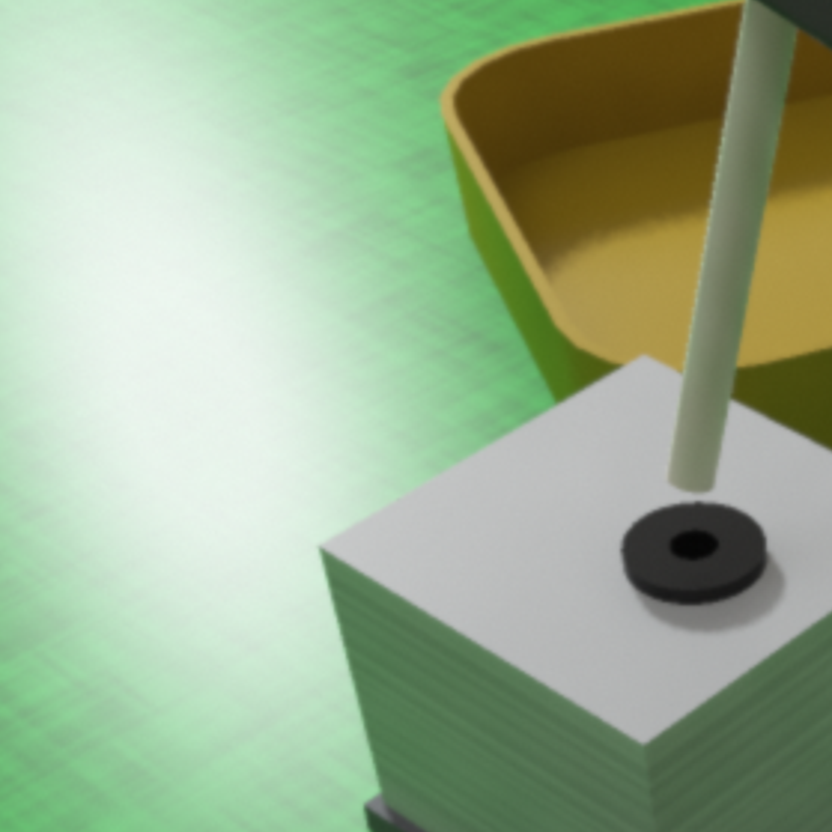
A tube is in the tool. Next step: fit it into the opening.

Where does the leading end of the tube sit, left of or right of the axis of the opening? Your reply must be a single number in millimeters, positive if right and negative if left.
0.4

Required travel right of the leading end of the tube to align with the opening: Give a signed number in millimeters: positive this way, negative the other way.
-0.4

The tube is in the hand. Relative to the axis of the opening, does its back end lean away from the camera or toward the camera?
Away

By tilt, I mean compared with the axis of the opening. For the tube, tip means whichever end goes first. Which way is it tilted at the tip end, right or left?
left

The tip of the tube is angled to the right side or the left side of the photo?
It is angled to the left side.
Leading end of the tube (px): (690, 481)
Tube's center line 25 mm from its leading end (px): (721, 301)
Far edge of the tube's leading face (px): (688, 470)
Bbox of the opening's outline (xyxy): [669, 529, 718, 560]

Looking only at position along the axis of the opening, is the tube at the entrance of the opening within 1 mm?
No
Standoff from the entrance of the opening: 9.8 mm
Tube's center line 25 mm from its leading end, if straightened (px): (672, 313)
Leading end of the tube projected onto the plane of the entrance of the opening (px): (696, 542)
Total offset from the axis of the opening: 0.7 mm
